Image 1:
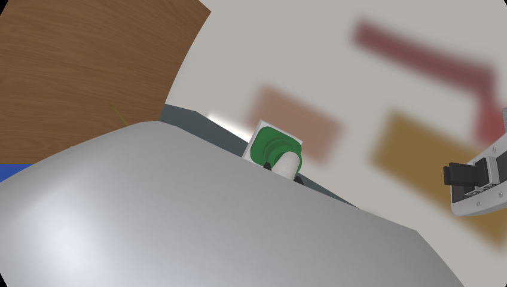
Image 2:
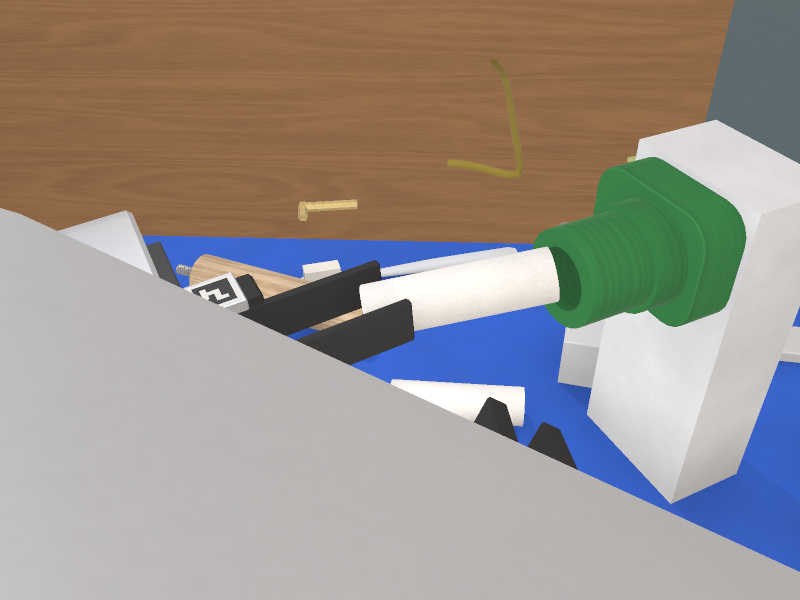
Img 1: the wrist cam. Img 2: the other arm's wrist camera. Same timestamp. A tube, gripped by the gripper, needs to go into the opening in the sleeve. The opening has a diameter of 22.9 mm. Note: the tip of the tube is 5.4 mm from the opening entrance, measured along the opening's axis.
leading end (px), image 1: [290, 161]
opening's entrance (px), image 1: [285, 162]
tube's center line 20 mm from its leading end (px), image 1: [286, 167]
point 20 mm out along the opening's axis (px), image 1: [289, 169]
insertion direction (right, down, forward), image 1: [-0.03, -0.21, 0.98]
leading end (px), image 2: [552, 274]
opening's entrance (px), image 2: [560, 279]
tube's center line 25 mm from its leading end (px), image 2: [478, 289]
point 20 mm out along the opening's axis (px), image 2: [510, 295]
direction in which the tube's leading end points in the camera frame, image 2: [0.98, -0.20, -0.02]
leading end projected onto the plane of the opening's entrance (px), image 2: [565, 270]
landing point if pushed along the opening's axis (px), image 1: [288, 159]

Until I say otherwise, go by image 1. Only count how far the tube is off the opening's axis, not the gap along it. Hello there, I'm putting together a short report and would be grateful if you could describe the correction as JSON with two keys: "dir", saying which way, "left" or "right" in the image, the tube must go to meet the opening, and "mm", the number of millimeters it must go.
{"dir": "left", "mm": 3.7}

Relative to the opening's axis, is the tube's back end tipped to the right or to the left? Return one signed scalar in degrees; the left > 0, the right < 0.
+22

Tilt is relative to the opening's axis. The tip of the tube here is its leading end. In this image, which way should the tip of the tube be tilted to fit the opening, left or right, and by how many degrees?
Left, 22 degrees

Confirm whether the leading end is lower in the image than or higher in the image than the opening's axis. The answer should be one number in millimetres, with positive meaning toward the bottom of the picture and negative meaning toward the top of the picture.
-3.6

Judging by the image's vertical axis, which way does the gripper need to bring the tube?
Down

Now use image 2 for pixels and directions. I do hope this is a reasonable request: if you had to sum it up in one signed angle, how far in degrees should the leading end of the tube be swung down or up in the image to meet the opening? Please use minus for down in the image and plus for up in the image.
+6°

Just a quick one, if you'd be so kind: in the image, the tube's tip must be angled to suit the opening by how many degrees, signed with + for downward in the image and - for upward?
-6°
